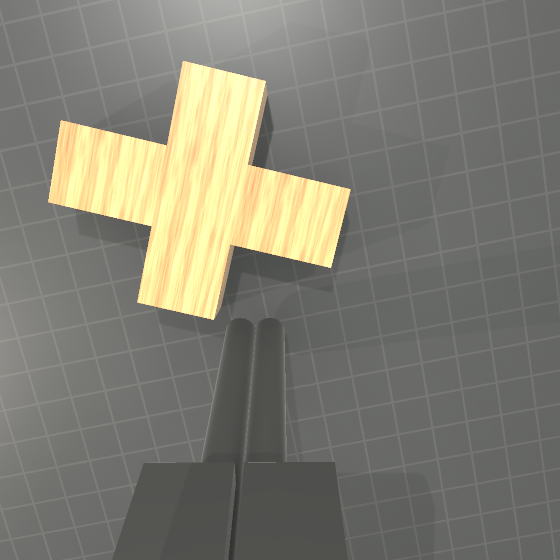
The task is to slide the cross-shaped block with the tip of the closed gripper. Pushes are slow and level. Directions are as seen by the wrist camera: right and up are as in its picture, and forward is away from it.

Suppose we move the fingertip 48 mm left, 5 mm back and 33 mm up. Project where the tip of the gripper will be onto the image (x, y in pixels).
(125, 257)

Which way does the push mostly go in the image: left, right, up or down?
left

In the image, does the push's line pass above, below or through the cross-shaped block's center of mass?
Below it

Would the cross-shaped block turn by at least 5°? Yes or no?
Yes
